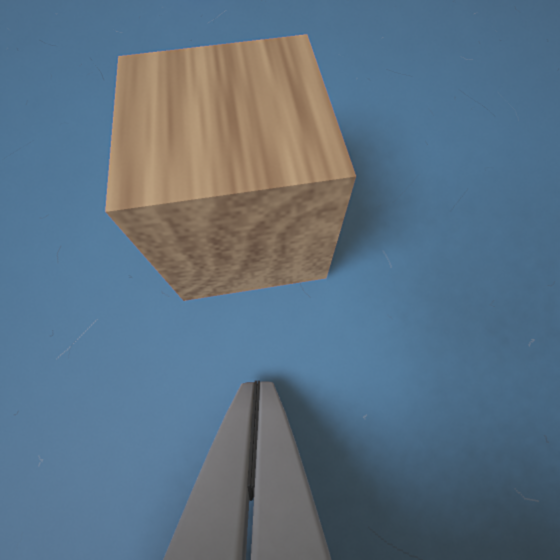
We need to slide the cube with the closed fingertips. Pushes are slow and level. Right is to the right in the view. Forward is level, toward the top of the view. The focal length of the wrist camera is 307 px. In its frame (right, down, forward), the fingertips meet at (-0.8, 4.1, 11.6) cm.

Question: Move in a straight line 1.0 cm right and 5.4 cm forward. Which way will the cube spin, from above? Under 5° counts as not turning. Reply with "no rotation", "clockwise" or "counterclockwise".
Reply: counterclockwise

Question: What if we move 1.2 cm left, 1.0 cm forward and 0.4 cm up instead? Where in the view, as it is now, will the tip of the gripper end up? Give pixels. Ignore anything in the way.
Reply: (227, 359)
